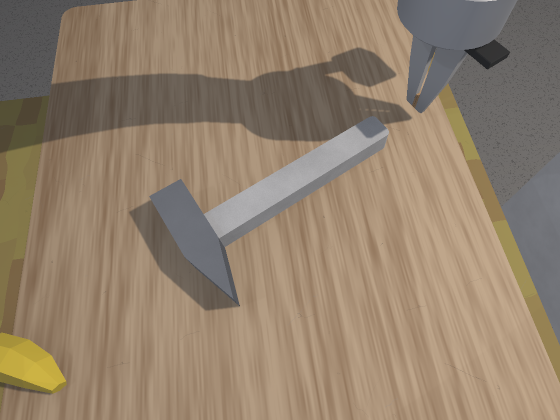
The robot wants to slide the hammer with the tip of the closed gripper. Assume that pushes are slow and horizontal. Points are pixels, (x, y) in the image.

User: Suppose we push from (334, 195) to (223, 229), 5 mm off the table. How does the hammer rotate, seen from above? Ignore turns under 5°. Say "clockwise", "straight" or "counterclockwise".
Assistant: counterclockwise
